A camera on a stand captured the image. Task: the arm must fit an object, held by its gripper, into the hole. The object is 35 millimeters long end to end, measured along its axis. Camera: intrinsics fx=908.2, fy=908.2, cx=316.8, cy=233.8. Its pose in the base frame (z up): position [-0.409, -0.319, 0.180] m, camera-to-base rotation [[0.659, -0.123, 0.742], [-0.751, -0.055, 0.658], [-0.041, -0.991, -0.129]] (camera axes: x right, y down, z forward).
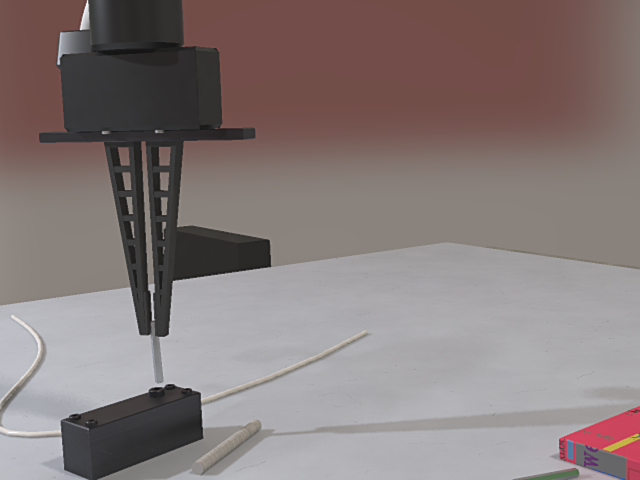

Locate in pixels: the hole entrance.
(156, 389)
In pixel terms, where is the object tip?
(159, 382)
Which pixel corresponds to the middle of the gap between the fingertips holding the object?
(154, 335)
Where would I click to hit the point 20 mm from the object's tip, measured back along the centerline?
(155, 347)
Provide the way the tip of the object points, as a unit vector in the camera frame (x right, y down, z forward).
[0.09, 0.99, 0.09]
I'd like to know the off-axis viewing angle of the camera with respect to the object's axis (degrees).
77
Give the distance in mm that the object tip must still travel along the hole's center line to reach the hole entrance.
3 mm
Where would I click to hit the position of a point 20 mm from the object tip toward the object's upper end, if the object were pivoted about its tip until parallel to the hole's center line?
(157, 347)
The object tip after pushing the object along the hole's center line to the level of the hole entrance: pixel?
(159, 388)
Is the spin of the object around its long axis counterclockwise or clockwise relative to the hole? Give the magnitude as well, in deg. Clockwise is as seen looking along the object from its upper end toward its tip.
Hard to tell from this view: somewhere between 25° clockwise and 29° counterclockwise. A closer look or another angle would help.
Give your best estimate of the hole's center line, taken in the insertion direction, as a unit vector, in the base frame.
[0.00, 0.00, -1.00]
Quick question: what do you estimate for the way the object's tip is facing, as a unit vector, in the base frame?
[0.00, -0.06, -1.00]
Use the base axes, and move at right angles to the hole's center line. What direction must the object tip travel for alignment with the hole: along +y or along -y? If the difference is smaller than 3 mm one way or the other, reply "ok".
ok
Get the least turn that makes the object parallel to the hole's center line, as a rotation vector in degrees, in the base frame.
[3, 0, 0]
